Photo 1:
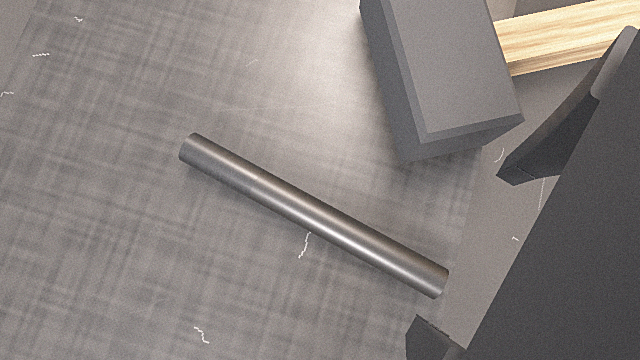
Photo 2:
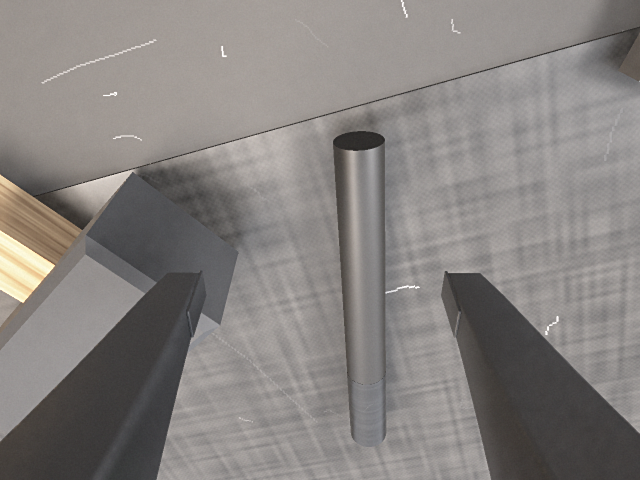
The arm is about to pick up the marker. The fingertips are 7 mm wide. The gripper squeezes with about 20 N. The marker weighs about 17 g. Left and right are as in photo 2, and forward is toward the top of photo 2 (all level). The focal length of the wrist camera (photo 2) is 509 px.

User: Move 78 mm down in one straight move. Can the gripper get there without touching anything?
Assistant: No

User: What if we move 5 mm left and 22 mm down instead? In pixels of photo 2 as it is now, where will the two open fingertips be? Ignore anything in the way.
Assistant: (201, 234) and (407, 234)

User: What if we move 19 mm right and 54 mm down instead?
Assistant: (296, 182) and (468, 181)

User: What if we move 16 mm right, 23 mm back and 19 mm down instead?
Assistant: (283, 307) and (476, 307)

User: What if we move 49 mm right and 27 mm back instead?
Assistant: (401, 364) and (614, 364)

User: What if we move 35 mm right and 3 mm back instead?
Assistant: (354, 292) and (590, 292)
